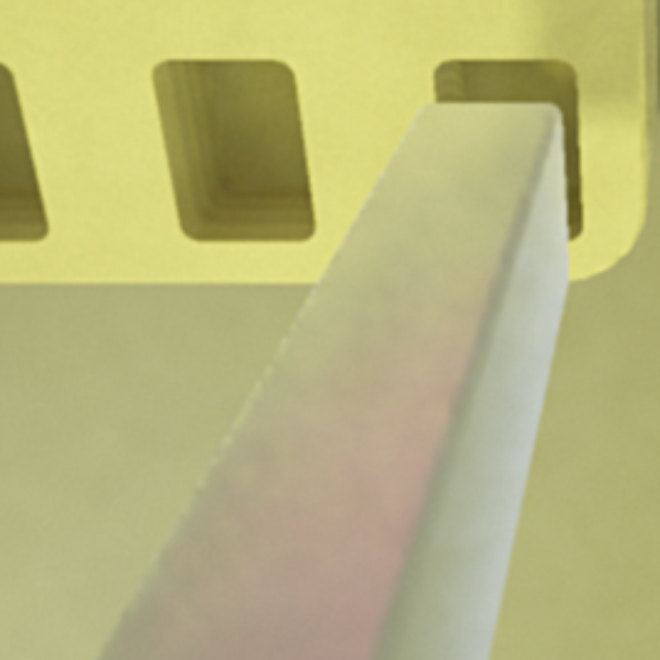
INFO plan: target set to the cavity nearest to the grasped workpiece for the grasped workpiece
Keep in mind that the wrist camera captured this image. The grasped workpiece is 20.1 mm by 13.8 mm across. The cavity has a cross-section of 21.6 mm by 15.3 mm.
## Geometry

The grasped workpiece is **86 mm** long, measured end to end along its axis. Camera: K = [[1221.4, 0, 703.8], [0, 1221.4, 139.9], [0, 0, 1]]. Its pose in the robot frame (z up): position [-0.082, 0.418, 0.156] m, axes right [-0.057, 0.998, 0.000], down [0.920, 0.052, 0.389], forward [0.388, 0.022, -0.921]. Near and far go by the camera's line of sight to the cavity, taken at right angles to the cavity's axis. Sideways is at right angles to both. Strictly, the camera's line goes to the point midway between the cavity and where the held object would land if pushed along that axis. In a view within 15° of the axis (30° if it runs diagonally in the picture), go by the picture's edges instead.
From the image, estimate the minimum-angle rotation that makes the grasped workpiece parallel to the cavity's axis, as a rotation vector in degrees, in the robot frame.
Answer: [0, 0, 0]
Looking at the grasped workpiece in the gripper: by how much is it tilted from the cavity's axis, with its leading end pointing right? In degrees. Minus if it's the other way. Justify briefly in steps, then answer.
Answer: Leading end at [496, 195]
50 mm back along its center line: [368, 544]
If it were straight, that would be at [370, 542]
The difference has a component of 1.6 px left
At about 16.34 px/mm, that's 1.6 / 16.34 = 0.1 mm
Its rear end leans asin(0.1 / 50) = 0° that way
=> 0
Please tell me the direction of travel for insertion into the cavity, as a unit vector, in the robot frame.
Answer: [0.00, 0.00, -1.00]
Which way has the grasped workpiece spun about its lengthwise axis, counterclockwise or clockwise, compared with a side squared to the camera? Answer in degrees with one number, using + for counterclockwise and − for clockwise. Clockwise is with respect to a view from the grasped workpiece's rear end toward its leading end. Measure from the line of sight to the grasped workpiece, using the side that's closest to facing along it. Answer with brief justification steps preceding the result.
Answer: Across its leading end, its midline runs from [433, 195] to [560, 195]
Square to the camera, that would run from [435, 173] to [557, 216]
So it's rolled about 22° counterclockwise
=> 22
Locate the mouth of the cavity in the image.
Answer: [510, 153]
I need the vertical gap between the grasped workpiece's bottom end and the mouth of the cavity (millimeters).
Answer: 11.4
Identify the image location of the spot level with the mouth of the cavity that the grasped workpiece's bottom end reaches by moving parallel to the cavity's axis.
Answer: [513, 149]
